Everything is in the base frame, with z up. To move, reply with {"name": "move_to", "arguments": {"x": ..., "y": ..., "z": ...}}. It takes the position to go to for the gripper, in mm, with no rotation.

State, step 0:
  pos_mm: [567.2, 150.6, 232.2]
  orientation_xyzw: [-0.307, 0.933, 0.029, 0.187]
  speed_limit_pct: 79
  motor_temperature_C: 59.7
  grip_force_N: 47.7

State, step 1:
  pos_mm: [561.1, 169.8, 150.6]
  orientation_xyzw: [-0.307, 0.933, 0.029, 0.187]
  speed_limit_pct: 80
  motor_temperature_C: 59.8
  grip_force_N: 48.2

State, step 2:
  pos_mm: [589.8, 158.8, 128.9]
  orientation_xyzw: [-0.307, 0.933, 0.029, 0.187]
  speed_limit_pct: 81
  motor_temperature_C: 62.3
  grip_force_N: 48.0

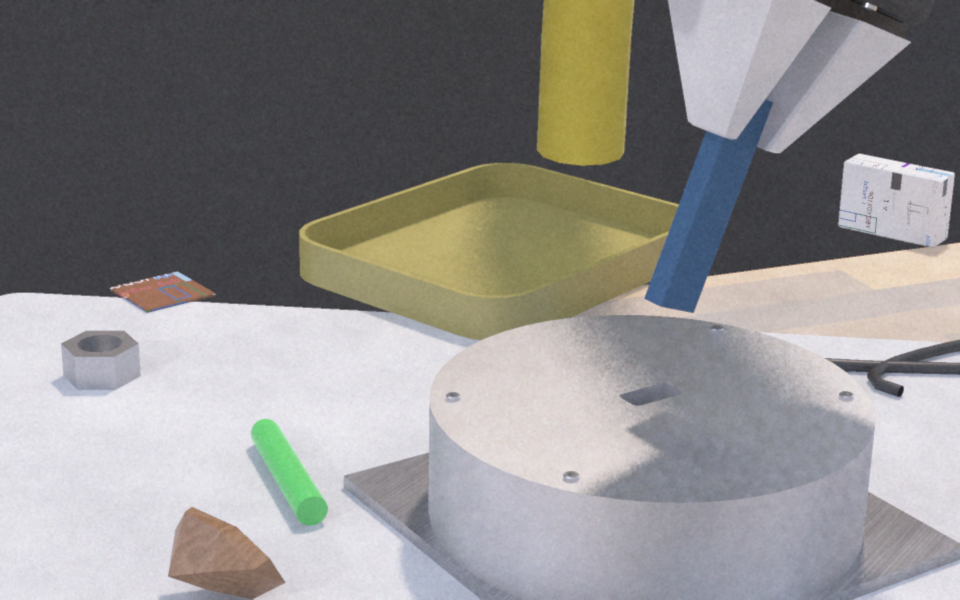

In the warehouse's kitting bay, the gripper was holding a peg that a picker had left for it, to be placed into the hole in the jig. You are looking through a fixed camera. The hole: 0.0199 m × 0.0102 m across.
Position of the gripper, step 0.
[567.2, 150.6, 232.2]

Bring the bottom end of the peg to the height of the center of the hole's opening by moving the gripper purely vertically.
{"name": "move_to", "arguments": {"x": 589.8, "y": 158.8, "z": 96.1}}
